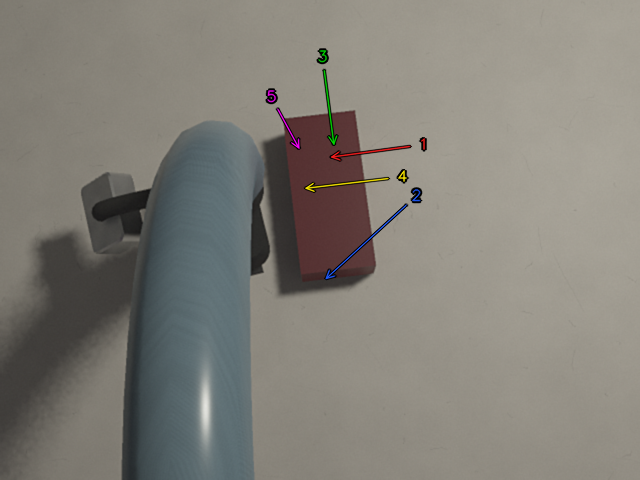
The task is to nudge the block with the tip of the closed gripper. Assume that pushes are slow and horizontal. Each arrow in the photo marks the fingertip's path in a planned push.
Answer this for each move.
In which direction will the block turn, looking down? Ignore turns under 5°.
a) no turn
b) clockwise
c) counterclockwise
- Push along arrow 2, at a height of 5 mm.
b
